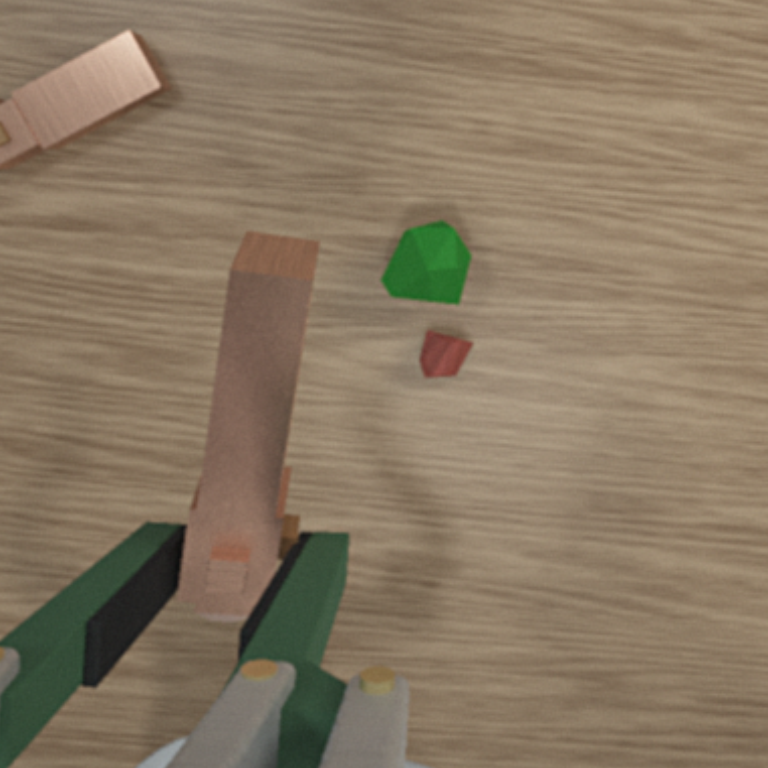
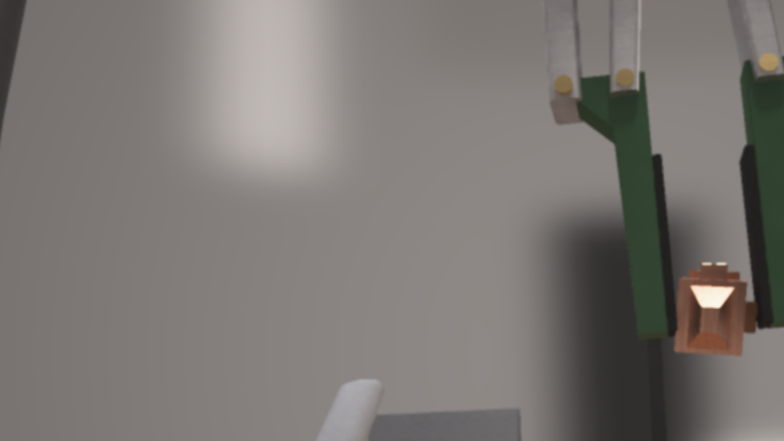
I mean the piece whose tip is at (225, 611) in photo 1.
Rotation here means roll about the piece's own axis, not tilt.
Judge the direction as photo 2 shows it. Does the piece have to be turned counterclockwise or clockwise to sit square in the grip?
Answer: counterclockwise
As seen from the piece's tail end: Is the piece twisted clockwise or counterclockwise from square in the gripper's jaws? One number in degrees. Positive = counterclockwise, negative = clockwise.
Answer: 8
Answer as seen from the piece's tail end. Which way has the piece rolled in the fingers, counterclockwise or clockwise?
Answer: counterclockwise
